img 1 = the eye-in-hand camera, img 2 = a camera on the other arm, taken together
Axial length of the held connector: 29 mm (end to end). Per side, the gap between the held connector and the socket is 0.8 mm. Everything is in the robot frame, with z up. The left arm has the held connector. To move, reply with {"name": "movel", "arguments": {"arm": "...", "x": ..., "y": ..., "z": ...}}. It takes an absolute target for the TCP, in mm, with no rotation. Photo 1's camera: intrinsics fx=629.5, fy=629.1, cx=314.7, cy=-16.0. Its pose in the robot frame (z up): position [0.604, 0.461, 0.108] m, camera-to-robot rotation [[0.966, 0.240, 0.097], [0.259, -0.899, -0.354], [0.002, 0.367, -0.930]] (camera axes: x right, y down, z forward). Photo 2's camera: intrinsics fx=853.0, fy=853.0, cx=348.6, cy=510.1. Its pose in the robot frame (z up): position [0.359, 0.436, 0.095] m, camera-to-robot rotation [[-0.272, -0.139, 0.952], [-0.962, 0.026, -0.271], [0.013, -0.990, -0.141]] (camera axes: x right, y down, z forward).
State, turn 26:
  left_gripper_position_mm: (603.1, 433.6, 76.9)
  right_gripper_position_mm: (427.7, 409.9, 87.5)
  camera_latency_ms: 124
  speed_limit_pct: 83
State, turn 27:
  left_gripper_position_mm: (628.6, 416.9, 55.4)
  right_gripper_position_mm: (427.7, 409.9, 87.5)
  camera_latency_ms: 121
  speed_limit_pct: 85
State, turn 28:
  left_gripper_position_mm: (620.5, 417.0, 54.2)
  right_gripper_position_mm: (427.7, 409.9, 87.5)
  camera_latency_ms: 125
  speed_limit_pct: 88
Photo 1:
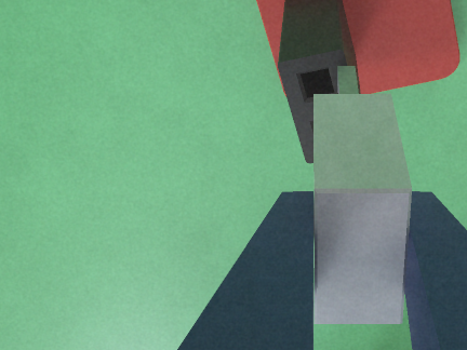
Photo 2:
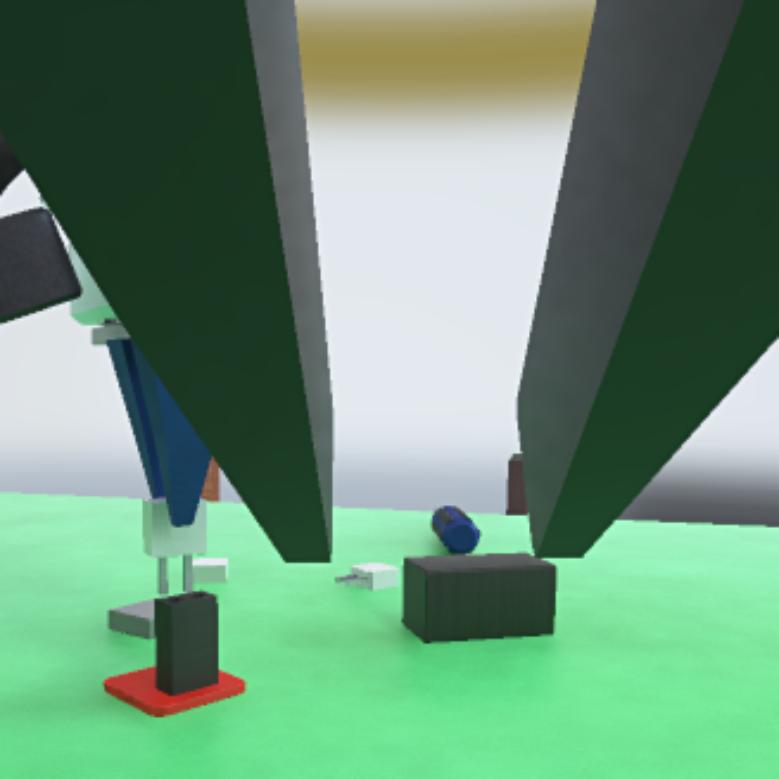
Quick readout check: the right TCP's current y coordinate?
409.9 mm
